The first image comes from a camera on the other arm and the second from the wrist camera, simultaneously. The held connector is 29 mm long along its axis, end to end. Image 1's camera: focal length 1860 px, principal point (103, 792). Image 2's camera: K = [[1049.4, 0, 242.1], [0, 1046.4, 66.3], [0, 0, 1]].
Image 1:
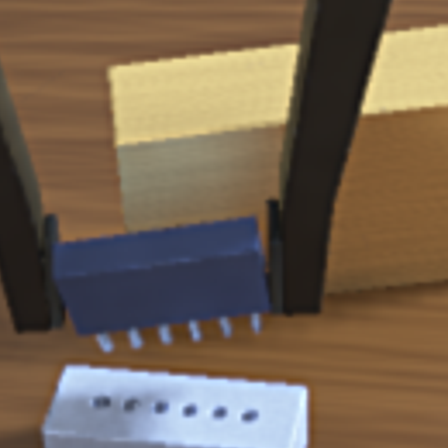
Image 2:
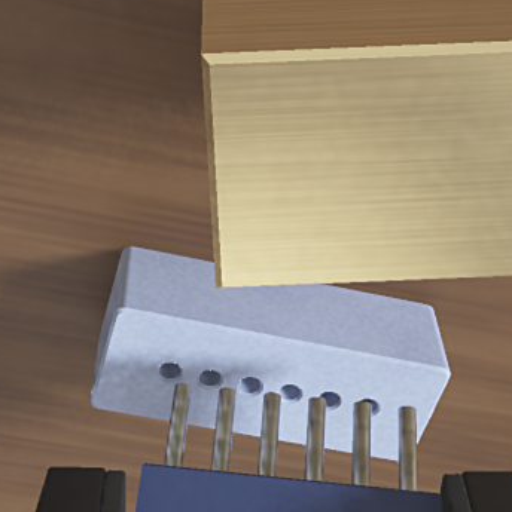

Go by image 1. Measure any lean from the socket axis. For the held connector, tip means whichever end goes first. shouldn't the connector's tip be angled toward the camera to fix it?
yes
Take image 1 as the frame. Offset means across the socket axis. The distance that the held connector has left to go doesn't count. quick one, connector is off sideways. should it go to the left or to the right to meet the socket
to the left
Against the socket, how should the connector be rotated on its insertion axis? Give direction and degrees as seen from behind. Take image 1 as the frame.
Clockwise 13°
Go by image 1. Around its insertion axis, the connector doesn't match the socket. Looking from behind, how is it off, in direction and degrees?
Counter-clockwise by 13°
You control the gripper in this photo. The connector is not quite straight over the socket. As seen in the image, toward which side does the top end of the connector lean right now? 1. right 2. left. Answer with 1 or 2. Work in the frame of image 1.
2
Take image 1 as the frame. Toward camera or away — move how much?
7.7 mm toward the camera.
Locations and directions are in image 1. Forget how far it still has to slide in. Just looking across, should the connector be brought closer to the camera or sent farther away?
closer
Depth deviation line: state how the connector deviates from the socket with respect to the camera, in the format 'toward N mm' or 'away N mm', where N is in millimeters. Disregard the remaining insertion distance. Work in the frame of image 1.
away 7.7 mm
